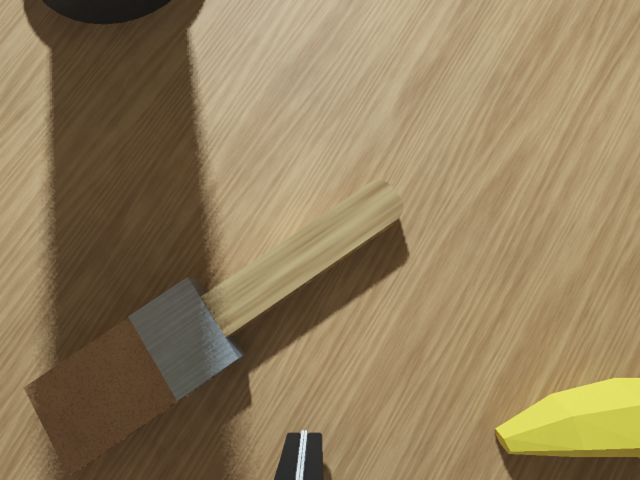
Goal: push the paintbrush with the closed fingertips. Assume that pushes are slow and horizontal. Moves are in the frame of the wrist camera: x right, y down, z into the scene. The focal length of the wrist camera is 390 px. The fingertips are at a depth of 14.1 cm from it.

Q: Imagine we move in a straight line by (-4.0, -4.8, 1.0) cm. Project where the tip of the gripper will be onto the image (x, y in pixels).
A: (203, 313)

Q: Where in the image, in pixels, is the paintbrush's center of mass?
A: (210, 321)

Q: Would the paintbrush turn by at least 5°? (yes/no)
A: no
